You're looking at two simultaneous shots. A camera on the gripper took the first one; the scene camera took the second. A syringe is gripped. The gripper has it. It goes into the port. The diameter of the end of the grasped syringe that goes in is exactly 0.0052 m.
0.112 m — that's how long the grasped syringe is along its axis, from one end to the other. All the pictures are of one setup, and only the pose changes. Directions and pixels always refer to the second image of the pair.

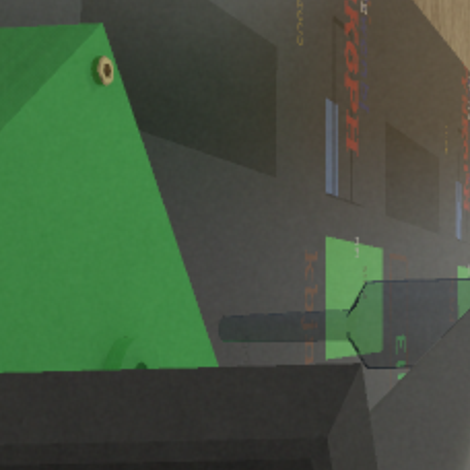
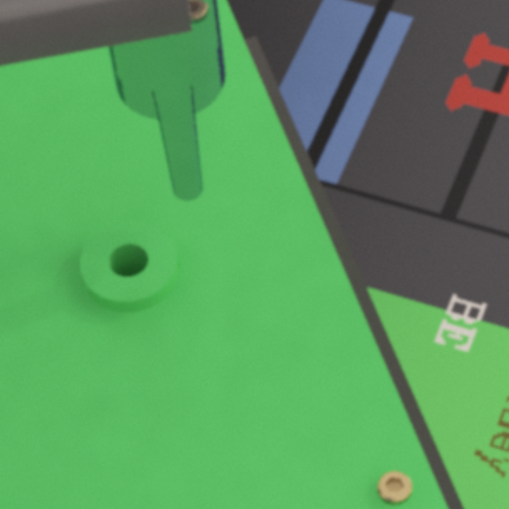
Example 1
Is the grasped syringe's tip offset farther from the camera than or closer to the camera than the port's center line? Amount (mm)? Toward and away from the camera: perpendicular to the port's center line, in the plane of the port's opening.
3 mm farther
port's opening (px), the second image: (128, 260)
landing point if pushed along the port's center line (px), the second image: (194, 232)
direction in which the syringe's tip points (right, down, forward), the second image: [0.06, 0.58, 0.82]

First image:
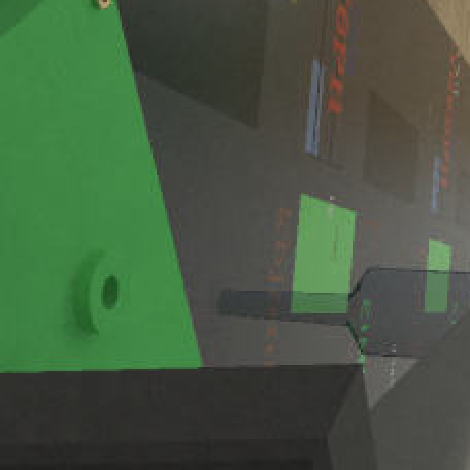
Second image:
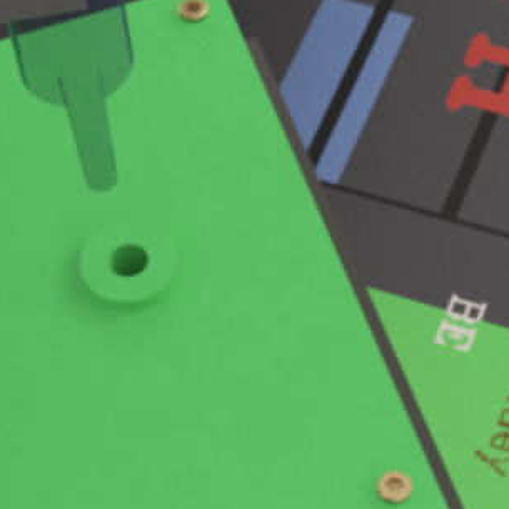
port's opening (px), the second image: (128, 260)
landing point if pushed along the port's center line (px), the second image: (119, 260)
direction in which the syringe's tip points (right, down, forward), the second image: [0.06, 0.58, 0.81]

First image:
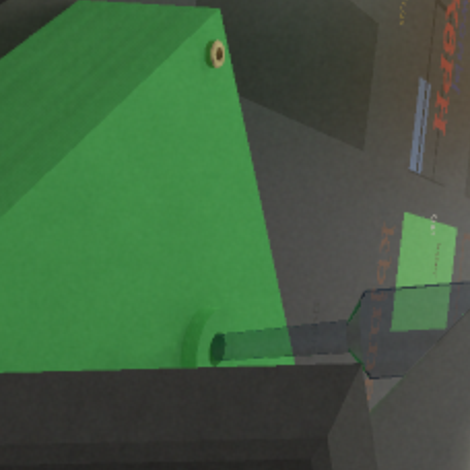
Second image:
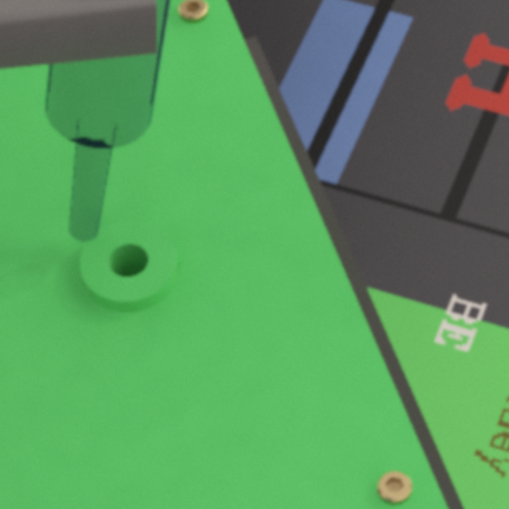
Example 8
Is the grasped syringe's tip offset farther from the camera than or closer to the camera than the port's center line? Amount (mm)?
5 mm farther
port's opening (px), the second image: (128, 260)
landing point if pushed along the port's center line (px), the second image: (86, 242)
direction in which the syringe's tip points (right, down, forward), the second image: [-0.15, 0.66, 0.74]

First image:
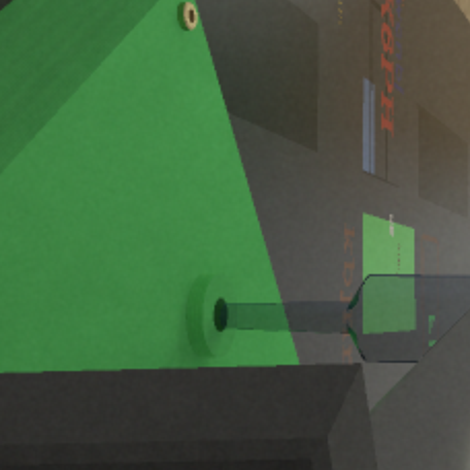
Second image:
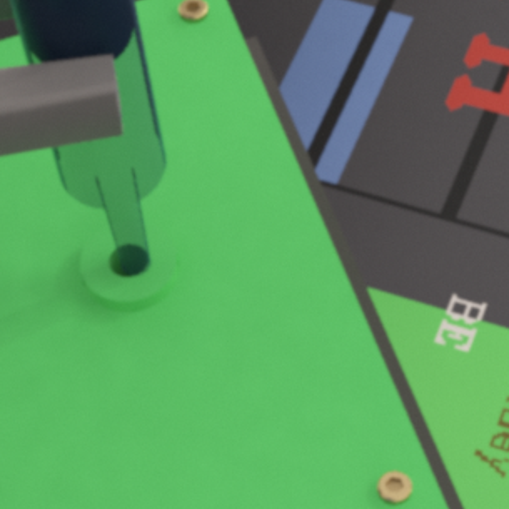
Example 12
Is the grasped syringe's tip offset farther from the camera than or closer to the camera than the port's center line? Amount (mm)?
1 mm closer
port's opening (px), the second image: (128, 260)
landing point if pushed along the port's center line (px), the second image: (136, 264)
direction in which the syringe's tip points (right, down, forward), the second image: [0.07, 0.55, 0.83]
